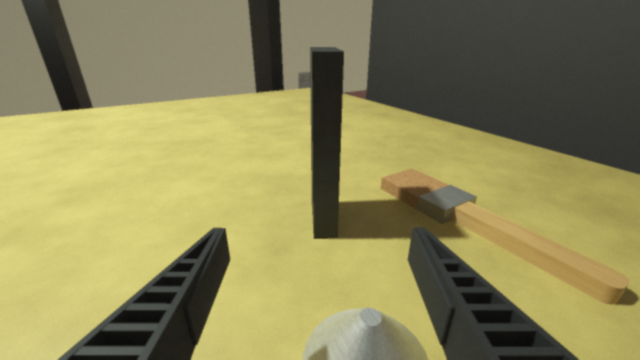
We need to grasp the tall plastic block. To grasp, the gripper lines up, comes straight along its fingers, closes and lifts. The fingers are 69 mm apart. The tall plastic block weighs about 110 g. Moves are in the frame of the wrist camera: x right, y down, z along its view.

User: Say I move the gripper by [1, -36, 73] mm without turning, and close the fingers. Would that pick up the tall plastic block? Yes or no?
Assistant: No

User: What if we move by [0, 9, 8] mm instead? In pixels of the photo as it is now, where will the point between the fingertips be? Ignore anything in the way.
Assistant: [319, 262]

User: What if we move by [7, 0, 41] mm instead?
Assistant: [333, 227]

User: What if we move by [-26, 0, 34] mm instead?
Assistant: [266, 229]

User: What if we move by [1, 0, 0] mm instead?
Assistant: [320, 243]

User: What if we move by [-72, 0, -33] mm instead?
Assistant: [52, 269]

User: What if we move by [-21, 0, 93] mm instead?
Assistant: [289, 215]
